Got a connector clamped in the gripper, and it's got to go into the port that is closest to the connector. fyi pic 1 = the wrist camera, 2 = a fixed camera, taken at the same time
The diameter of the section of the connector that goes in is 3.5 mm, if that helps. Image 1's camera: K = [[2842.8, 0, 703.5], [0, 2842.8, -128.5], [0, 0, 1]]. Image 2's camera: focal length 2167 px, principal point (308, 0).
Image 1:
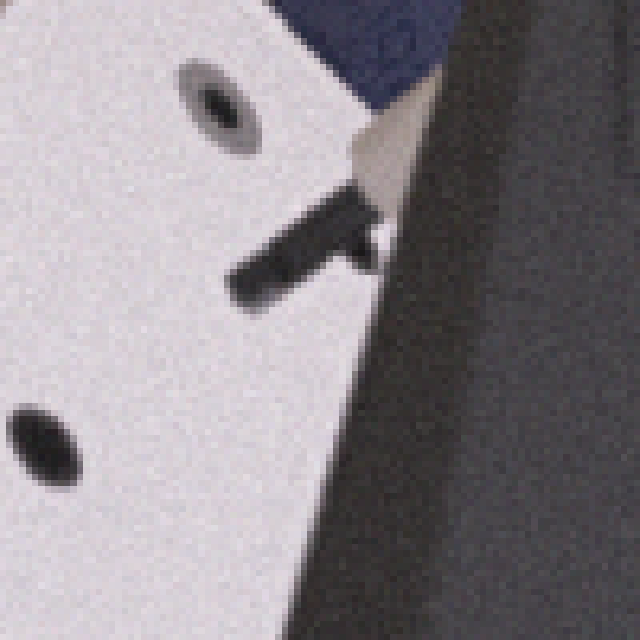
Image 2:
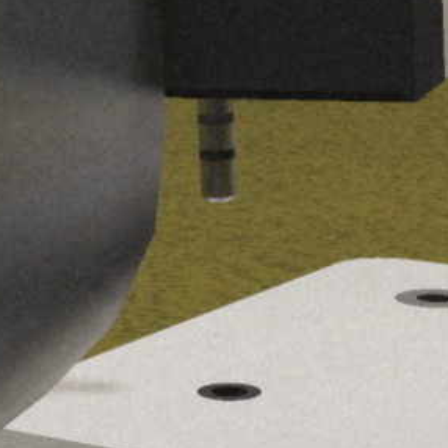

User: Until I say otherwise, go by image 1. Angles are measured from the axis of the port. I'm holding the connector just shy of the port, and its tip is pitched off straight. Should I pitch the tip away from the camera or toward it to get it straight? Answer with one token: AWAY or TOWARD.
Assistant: TOWARD
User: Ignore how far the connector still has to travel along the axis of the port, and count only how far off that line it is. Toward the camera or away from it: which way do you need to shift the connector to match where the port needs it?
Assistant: Away
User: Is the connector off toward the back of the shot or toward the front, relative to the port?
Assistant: Toward the front
